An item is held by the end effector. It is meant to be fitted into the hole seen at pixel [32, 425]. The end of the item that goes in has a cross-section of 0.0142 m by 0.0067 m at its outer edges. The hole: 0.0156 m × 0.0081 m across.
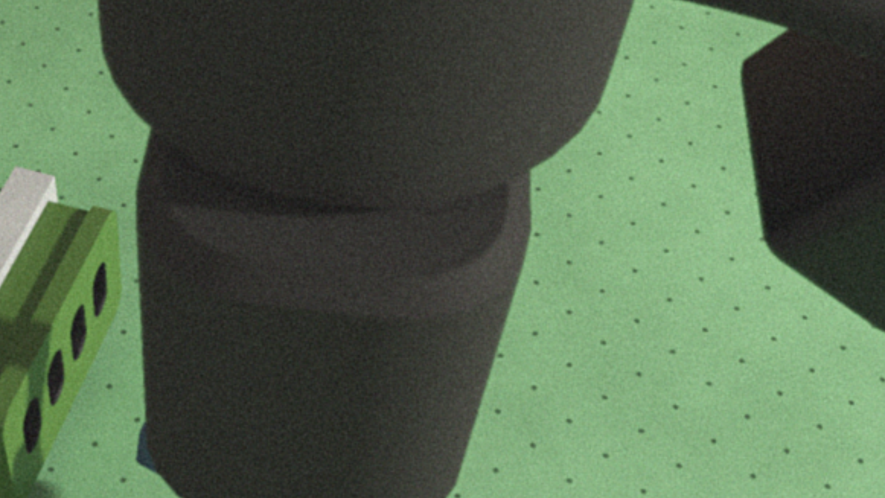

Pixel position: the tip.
(145, 438)
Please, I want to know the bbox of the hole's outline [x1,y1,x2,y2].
[23, 398, 40, 451]
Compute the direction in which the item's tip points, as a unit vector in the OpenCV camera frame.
[-0.85, -0.43, 0.30]
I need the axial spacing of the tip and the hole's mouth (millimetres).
27.1 mm
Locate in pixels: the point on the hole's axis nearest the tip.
(143, 457)
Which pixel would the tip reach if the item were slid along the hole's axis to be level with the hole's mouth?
(32, 406)
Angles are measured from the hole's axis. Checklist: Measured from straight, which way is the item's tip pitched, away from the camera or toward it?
The tip is pitched 7° away from the camera.
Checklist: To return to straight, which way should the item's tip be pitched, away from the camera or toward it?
The tip should be pitched 7° toward the camera.
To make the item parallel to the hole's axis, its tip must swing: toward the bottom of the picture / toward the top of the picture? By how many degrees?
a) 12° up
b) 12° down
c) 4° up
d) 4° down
b
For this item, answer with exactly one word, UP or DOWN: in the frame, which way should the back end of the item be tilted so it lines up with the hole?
UP
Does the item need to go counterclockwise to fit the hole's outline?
Yes
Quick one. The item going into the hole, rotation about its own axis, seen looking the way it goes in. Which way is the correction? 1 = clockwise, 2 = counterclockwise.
2
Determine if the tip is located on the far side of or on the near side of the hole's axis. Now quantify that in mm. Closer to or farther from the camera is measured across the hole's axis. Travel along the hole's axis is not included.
Near side, 4.2 mm
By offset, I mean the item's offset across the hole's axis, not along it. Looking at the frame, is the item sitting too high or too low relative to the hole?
Too high
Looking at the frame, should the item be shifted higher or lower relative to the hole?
Lower
